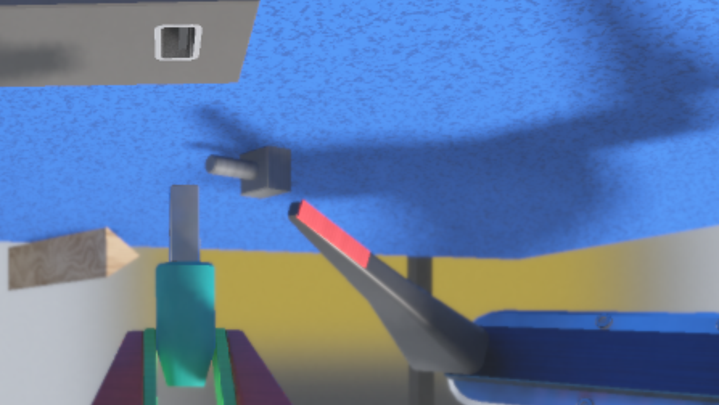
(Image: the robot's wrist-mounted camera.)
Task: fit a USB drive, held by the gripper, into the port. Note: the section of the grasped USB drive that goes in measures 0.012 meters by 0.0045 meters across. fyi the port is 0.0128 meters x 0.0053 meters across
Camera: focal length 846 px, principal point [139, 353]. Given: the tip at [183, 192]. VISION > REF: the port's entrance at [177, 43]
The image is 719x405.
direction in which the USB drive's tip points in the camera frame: [-0.01, -1.00, 0.02]
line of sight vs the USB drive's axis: 78°
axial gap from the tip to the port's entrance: 23 mm
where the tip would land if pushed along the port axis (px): [181, 46]
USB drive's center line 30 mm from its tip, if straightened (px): [185, 380]
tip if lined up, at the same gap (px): [179, 190]

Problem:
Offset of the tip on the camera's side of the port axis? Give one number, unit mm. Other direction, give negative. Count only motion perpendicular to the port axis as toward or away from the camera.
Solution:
-1

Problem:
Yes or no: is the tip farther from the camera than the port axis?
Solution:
yes

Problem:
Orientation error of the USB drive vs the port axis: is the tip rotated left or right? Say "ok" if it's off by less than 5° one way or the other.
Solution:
ok

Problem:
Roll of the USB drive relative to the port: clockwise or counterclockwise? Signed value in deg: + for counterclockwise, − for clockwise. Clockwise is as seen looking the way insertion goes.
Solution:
-1

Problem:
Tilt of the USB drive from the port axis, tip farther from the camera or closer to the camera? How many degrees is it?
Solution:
0°
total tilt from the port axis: 0°
